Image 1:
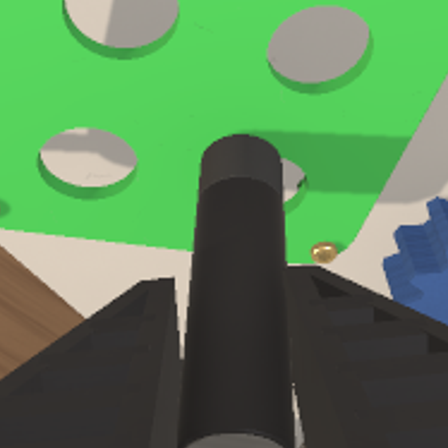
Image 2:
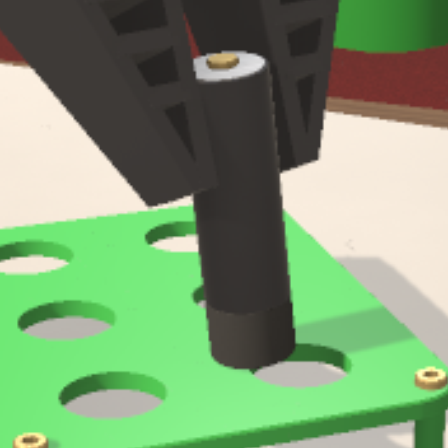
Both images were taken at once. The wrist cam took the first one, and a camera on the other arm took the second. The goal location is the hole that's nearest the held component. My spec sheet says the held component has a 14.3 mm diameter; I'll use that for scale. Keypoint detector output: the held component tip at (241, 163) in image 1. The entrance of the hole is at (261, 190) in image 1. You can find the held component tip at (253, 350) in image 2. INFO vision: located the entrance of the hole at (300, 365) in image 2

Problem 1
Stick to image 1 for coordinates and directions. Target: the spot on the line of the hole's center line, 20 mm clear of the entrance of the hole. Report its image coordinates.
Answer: (275, 281)
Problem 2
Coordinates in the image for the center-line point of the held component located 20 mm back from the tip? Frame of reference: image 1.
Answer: (239, 254)
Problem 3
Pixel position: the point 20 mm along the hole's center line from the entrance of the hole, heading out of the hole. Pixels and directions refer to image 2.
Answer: (299, 252)
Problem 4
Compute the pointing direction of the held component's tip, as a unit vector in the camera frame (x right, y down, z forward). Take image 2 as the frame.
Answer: [0.08, 0.90, 0.42]
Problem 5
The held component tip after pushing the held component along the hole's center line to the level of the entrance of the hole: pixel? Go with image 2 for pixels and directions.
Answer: (253, 354)
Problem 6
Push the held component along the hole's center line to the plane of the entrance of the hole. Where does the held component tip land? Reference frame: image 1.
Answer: (241, 160)
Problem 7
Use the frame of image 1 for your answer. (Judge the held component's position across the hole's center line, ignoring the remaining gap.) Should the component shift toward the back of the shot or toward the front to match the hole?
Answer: Toward the back
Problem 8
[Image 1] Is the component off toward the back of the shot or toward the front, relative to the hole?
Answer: Toward the front
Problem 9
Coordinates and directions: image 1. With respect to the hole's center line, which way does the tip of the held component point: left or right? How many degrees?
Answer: Right, 6 deg
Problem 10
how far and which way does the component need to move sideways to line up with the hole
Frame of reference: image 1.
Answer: 3.0 mm right
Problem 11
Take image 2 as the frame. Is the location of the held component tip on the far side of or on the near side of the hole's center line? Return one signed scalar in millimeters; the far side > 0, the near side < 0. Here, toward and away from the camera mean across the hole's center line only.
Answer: 4.2
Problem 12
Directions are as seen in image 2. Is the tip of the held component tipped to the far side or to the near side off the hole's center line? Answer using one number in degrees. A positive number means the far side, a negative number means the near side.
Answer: 3
